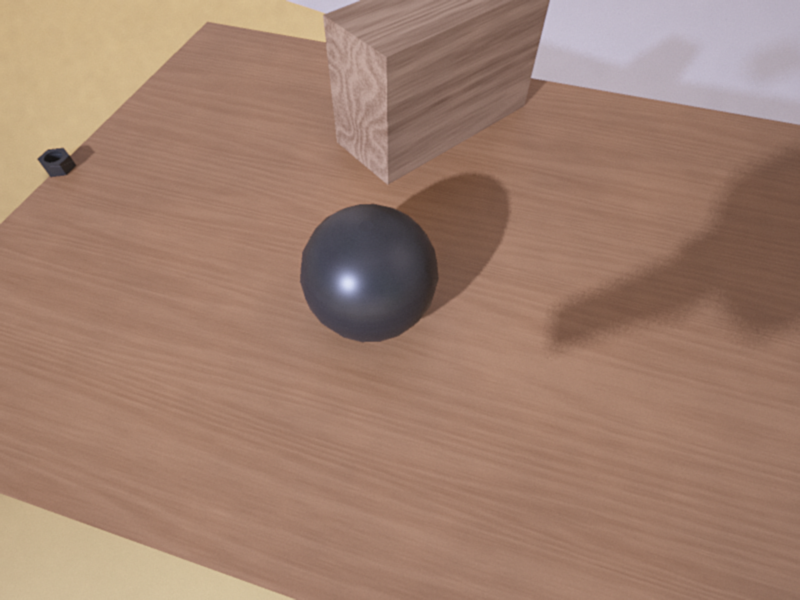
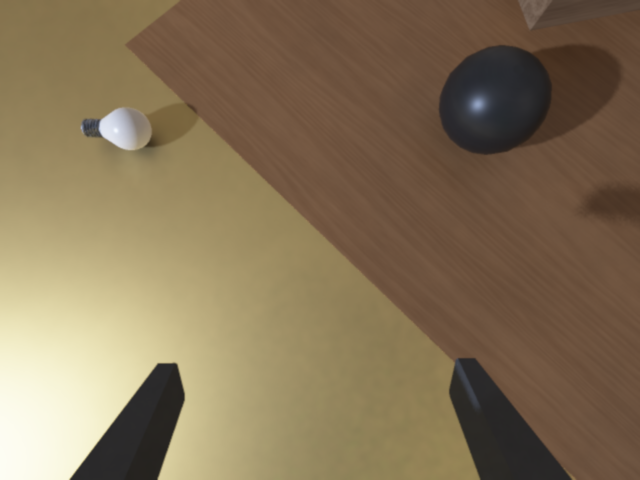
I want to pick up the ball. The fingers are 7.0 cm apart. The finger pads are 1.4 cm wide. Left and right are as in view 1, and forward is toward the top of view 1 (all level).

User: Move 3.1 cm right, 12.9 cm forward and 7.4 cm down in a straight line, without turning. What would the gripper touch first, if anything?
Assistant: Nothing
